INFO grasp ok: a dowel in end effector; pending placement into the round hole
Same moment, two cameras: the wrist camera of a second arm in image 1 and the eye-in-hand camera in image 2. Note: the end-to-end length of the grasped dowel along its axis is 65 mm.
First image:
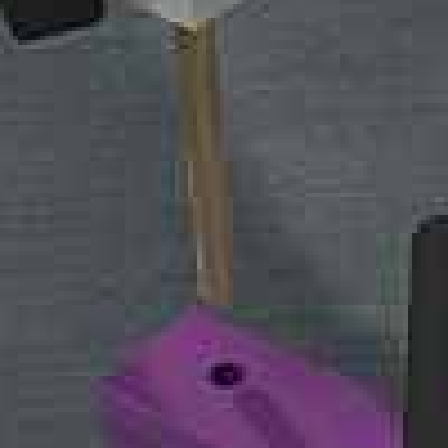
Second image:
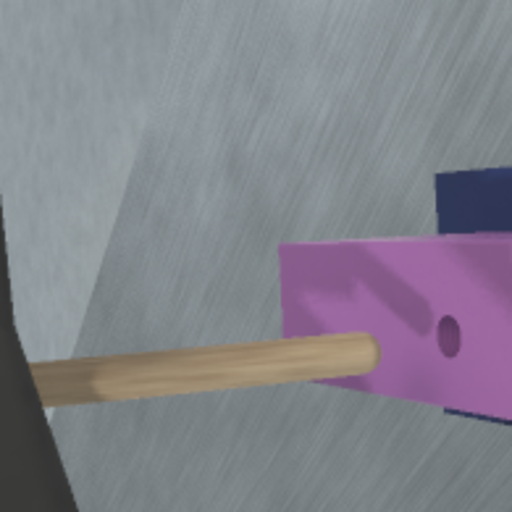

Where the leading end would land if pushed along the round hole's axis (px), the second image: (452, 344)
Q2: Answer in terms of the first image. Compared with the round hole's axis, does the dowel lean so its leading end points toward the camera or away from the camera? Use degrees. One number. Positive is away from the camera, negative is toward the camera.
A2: 0
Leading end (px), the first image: (220, 305)
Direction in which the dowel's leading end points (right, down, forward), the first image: [0.00, 0.65, 0.76]
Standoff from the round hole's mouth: 0.89 cm
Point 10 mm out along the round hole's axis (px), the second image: (365, 344)
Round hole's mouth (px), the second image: (448, 336)
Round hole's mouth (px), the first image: (227, 374)
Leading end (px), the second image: (378, 351)
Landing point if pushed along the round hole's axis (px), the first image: (227, 369)
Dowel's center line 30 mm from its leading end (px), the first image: (197, 64)
